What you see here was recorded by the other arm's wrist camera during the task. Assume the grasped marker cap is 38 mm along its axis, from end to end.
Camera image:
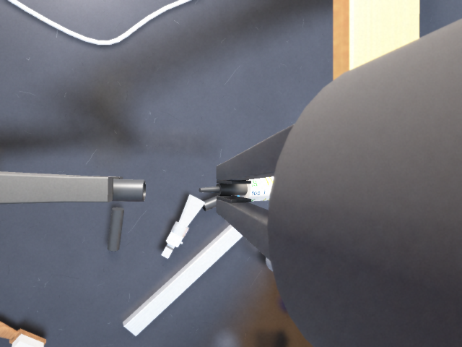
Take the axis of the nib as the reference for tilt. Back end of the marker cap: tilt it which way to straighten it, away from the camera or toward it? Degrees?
Toward the camera, 20°
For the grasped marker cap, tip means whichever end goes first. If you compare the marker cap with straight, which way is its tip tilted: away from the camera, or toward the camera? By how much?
Toward the camera, 20 degrees
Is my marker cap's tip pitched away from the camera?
No.
